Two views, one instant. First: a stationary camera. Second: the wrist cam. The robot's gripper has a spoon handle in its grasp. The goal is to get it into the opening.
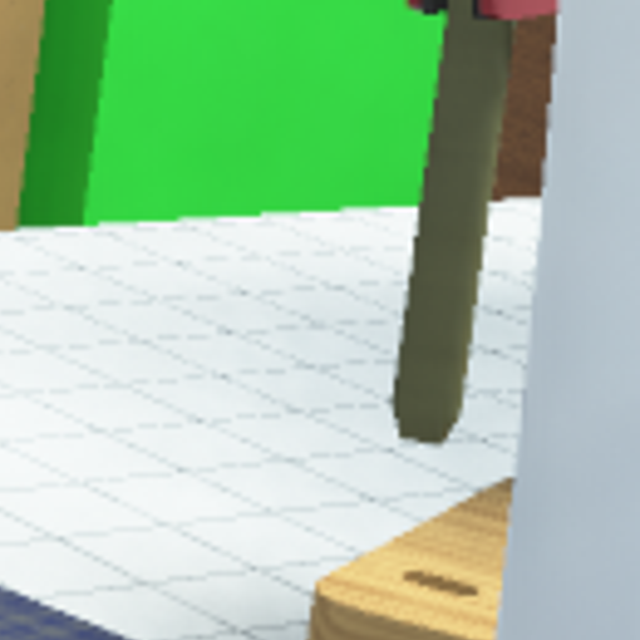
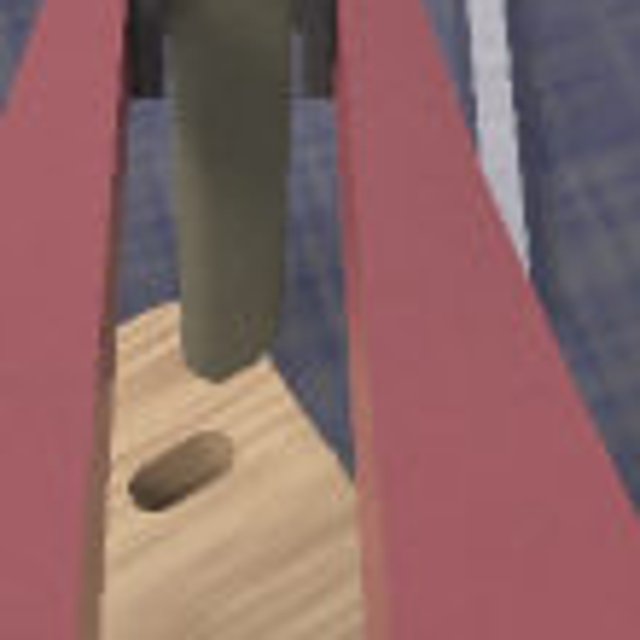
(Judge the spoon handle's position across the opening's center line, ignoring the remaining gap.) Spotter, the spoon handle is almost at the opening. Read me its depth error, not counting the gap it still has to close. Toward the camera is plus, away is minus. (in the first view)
-5 mm
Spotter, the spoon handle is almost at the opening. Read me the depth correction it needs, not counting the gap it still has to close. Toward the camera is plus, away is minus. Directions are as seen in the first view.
+5 mm
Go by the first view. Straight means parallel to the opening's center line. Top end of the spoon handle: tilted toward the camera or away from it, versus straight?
Away
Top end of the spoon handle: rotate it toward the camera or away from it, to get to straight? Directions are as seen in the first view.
Toward
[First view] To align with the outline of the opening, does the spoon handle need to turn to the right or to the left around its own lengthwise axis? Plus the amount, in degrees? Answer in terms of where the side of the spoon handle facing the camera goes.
1 degree left
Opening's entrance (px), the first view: (440, 583)
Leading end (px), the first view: (421, 442)
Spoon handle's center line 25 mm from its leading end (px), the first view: (449, 240)
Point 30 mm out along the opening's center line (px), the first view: (476, 348)
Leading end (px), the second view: (232, 361)
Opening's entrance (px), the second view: (182, 470)
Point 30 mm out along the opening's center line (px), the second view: (114, 278)
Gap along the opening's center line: 16 mm
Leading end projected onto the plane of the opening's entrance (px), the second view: (262, 459)
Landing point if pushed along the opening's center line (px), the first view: (402, 565)
